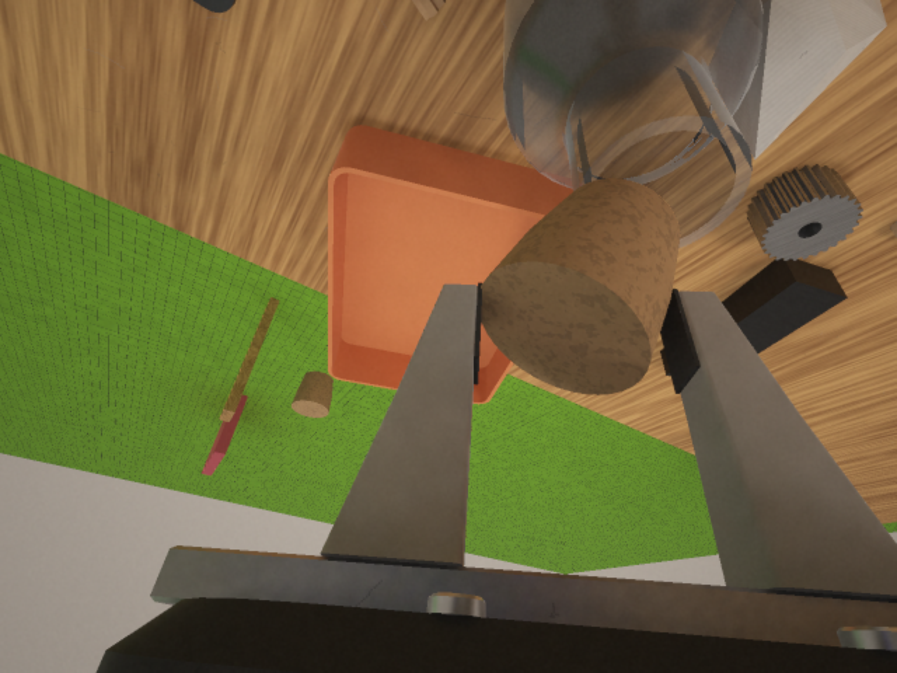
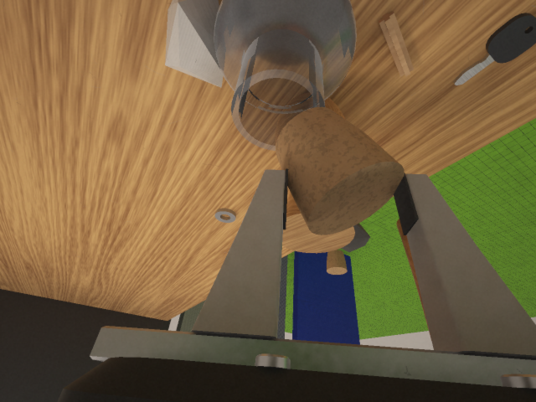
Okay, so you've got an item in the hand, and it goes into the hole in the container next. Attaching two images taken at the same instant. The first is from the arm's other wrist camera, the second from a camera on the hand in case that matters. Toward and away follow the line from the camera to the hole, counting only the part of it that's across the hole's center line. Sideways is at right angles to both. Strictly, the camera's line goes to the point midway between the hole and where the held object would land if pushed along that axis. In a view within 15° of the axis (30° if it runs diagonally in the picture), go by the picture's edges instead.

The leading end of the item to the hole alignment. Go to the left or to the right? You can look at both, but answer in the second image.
Left
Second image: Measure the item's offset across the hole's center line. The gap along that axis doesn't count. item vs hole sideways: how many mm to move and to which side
11 mm, left
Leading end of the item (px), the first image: [614, 234]
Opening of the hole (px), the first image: [658, 196]
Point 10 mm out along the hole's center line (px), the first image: [668, 226]
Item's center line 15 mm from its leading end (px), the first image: [588, 280]
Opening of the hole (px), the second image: [277, 115]
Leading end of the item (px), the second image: [307, 139]
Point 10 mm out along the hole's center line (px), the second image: [276, 133]
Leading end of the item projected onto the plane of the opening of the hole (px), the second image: [307, 116]
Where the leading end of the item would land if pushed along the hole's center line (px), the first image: [606, 195]
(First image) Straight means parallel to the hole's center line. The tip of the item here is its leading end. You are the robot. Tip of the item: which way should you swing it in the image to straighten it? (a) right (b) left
b
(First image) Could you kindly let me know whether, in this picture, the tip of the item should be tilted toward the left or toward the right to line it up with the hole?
The tip should be tilted toward the left.
